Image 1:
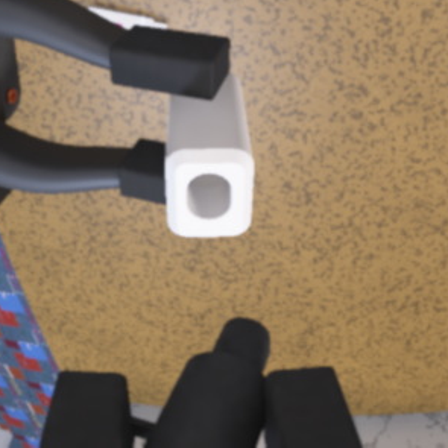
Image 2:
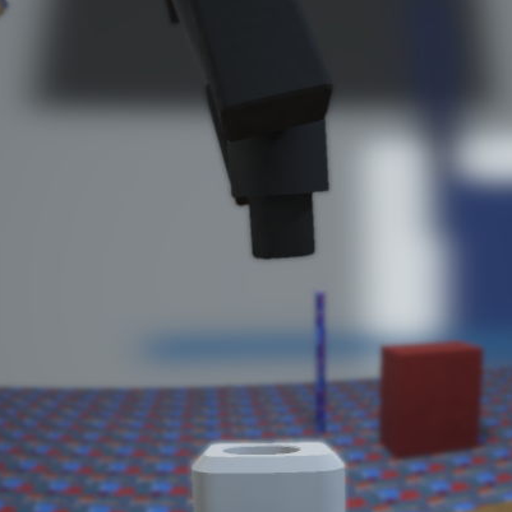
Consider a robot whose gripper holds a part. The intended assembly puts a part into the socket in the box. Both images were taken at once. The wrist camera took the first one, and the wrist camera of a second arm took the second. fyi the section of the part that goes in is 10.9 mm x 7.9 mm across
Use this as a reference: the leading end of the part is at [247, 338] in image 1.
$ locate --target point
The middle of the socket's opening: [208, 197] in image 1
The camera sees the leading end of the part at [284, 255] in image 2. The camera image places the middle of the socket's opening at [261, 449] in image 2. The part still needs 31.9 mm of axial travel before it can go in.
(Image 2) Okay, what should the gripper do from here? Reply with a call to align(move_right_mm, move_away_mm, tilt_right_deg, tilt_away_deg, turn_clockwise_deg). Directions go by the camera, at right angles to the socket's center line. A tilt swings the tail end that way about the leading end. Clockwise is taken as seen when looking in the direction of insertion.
align(-4.2, -5.0, 3, 22, 3)
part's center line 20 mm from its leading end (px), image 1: [206, 435]
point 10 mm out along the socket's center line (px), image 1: [210, 231]
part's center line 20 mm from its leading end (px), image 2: [277, 137]
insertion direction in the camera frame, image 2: [0.02, 0.99, -0.16]
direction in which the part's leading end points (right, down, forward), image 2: [0.05, 0.97, 0.22]
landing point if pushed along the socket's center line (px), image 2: [287, 444]
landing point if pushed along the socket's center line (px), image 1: [233, 213]
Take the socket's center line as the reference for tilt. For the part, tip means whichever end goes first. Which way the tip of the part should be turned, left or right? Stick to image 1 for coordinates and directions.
It should be turned to the left.
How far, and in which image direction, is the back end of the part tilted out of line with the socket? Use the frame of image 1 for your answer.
21° to the left
